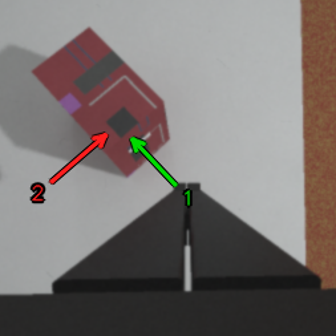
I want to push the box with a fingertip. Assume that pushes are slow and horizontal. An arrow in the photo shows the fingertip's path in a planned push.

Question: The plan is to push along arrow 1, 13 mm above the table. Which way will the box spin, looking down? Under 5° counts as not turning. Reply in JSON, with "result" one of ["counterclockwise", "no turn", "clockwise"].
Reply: {"result": "no turn"}
